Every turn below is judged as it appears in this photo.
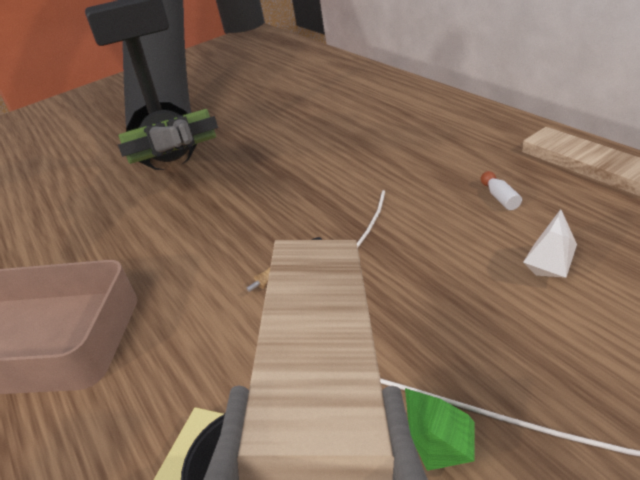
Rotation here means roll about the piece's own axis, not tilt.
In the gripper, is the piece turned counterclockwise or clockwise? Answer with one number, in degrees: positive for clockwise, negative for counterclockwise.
0
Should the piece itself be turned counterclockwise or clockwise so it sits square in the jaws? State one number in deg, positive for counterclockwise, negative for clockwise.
0
